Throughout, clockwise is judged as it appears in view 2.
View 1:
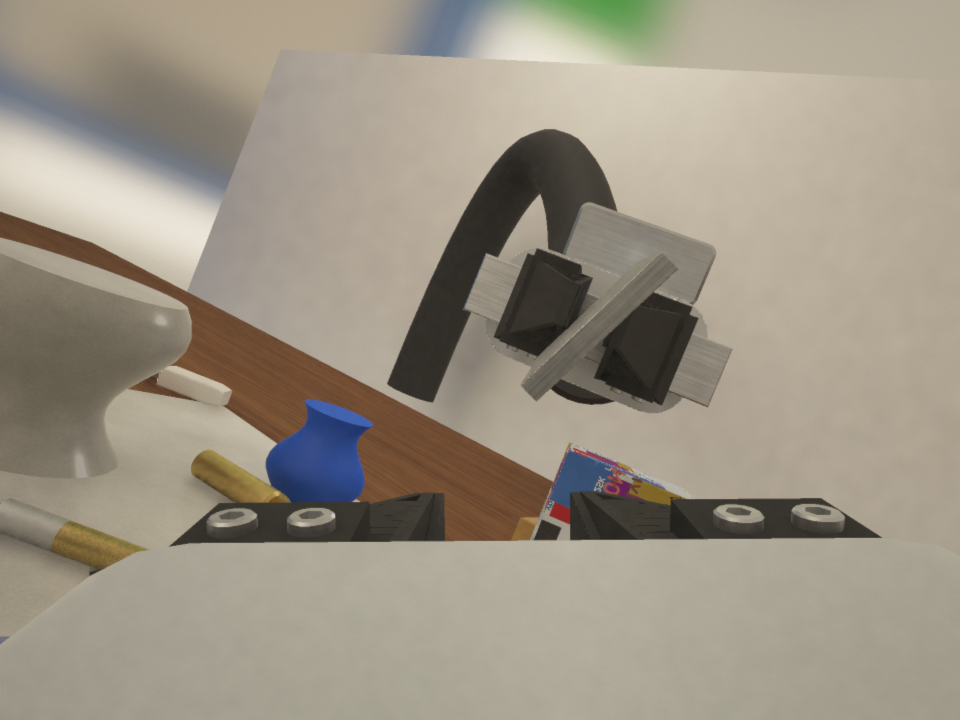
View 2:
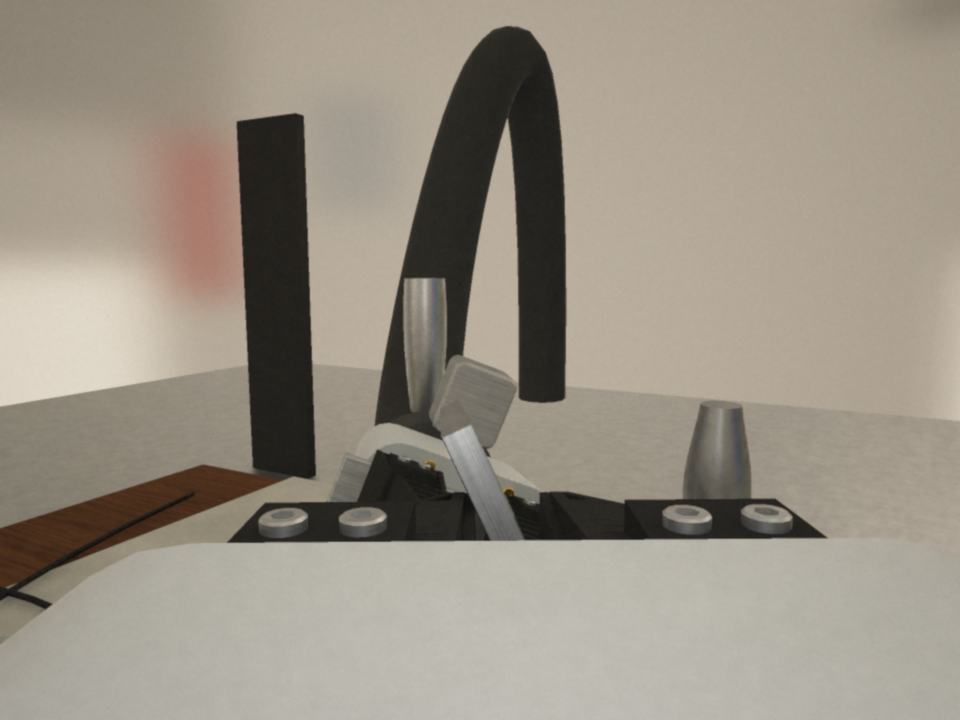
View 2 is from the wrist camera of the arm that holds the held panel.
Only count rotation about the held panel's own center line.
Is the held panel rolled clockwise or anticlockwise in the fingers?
anticlockwise
